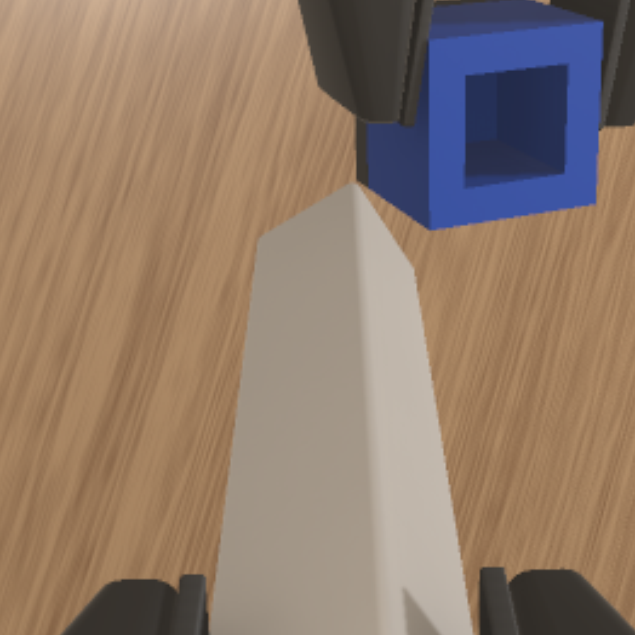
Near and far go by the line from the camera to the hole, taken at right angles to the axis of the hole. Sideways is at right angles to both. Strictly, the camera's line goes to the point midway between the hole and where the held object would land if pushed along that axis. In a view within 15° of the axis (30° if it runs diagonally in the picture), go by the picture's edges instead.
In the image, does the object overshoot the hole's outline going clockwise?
No.

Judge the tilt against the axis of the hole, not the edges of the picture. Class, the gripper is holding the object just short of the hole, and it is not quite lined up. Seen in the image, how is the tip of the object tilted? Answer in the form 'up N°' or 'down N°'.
up 13°

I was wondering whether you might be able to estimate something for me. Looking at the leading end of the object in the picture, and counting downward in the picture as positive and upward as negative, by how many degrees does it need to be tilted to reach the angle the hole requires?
+13°

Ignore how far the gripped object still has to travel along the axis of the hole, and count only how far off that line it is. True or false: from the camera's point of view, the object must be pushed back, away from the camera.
True

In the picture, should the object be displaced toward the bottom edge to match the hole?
No

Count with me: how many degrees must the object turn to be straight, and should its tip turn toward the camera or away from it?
17 degrees, toward the camera.
